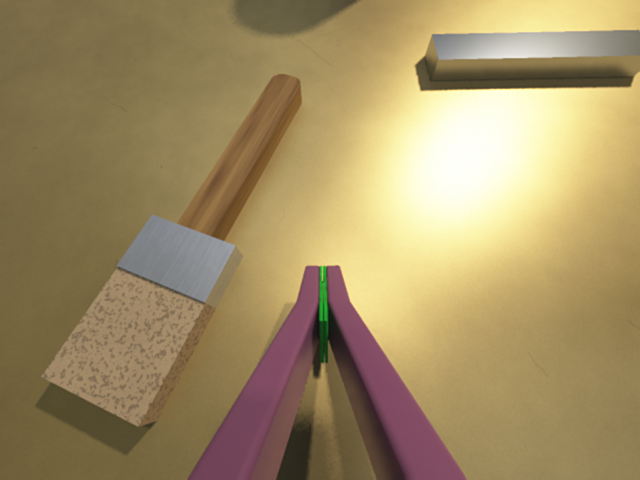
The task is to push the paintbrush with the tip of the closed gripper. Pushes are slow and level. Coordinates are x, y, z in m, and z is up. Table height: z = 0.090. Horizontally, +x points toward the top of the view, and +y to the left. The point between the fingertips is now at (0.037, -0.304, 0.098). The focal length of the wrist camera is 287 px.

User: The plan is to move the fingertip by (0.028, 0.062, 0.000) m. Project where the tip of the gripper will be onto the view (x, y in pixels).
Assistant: (188, 224)

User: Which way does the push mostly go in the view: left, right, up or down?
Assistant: left

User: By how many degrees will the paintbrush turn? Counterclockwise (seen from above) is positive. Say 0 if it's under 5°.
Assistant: 0

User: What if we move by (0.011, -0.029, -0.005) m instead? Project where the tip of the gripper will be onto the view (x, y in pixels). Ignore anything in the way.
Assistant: (387, 263)

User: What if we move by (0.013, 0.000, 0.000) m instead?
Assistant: (323, 255)
